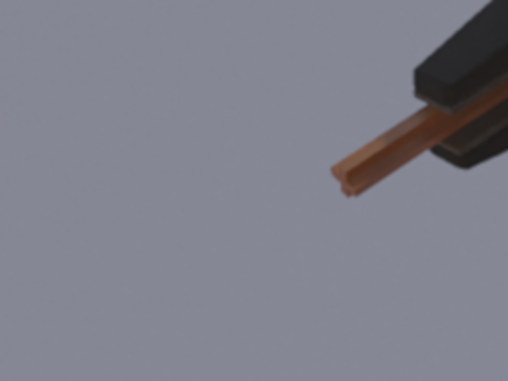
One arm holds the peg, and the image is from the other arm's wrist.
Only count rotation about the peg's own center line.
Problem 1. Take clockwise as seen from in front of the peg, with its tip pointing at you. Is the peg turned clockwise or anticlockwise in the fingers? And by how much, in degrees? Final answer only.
clockwise, 17 deg
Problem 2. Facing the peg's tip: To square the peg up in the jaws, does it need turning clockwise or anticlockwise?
anticlockwise
